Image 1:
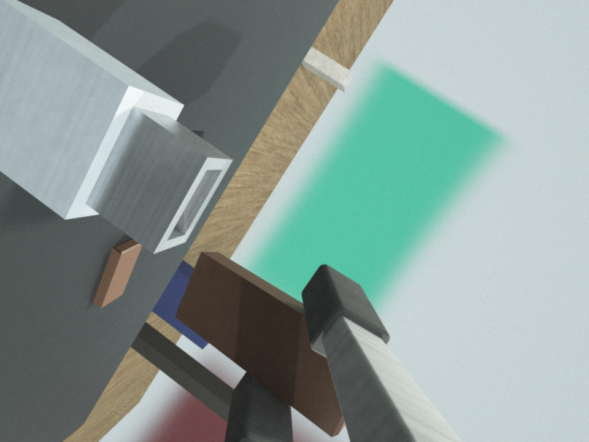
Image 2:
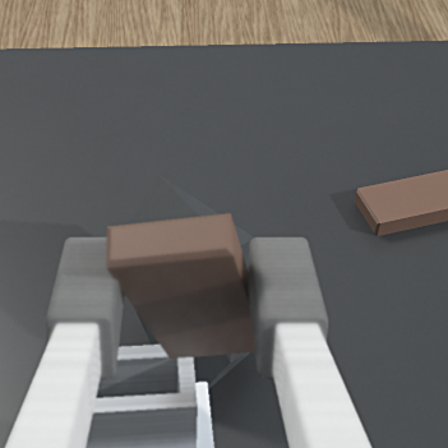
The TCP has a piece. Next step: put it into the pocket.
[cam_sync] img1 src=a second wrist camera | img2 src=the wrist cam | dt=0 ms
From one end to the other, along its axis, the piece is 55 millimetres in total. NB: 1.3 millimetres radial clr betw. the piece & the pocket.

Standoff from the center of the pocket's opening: 11.5 mm
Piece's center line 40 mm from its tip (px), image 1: [306, 358]
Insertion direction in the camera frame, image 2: [0.00, 0.71, 0.71]
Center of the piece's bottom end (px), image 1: [194, 282]
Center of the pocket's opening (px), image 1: [195, 204]
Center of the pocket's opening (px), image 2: [128, 377]
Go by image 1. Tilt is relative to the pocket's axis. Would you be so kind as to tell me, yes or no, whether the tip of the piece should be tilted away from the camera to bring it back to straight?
No
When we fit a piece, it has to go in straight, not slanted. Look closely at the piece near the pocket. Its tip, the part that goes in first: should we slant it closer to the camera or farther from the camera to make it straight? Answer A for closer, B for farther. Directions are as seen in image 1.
A
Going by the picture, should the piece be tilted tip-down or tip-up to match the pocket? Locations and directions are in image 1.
tip-up
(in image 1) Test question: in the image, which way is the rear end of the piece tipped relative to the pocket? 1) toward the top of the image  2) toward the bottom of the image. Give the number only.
1
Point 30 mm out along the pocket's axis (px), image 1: [281, 265]
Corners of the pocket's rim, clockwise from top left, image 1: [206, 169], [222, 169], [184, 234], [166, 240]
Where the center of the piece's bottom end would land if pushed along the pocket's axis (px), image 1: [164, 259]
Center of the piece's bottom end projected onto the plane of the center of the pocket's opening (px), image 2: [215, 369]
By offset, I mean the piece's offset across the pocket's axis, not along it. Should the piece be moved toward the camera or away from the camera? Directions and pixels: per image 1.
toward the camera
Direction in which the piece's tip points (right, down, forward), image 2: [0.18, 0.44, 0.88]
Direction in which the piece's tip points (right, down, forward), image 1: [-0.81, -0.40, 0.43]
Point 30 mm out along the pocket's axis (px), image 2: [121, 294]
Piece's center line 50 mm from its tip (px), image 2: [173, 250]
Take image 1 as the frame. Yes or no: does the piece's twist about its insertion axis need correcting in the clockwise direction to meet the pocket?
No
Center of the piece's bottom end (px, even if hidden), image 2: [216, 339]
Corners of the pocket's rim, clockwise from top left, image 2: [77, 362], [177, 356], [180, 393], [76, 399]
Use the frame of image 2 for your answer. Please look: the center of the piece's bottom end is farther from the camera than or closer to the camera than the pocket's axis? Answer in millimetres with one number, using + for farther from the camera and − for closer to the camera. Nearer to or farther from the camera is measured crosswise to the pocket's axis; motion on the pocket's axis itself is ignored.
+1.8
